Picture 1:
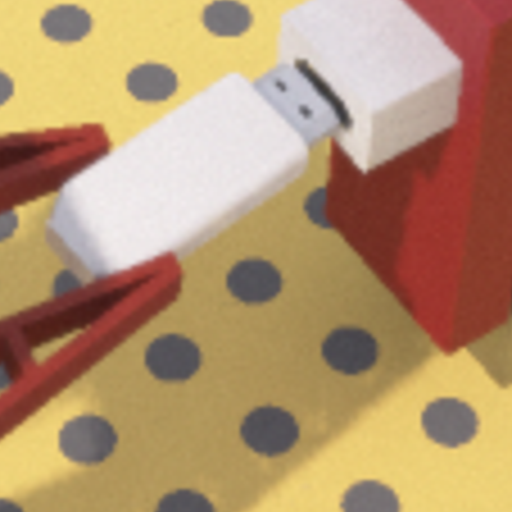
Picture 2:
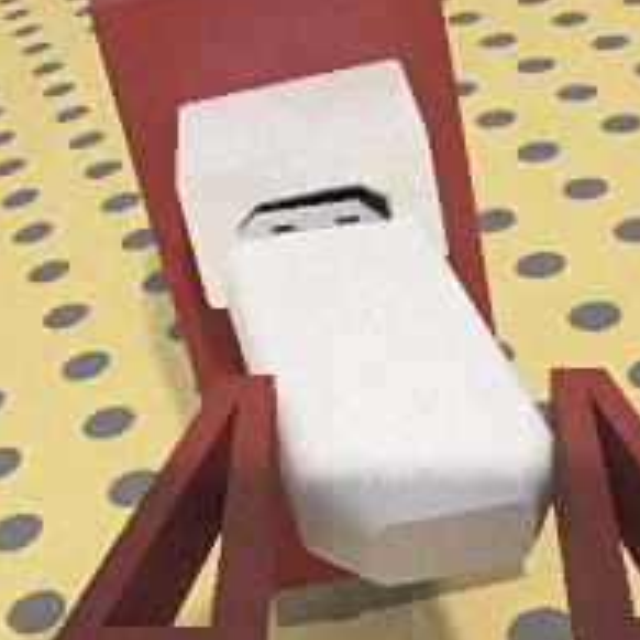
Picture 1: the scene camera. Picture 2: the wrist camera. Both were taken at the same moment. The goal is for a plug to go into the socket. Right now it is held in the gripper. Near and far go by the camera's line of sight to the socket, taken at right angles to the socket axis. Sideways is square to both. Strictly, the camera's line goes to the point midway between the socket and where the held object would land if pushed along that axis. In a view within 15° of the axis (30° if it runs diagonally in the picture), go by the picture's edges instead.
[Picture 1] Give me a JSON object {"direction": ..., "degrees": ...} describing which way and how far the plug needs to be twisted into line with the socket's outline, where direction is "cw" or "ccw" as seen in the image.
{"direction": "ccw", "degrees": 9}
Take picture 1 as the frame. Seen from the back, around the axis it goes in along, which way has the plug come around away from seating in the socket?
Clockwise
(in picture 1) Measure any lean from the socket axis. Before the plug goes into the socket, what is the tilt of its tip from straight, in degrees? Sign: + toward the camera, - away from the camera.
-4°
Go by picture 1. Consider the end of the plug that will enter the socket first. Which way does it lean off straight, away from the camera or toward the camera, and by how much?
Away from the camera, 4°
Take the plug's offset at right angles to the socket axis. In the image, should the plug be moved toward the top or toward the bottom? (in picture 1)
Bottom
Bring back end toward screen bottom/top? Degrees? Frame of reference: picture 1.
Toward screen top, 6°
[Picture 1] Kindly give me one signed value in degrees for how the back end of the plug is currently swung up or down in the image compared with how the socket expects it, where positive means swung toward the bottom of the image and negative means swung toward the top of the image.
+6°
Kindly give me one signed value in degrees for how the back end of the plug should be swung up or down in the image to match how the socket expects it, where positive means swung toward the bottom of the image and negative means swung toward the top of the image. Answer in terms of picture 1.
-6°
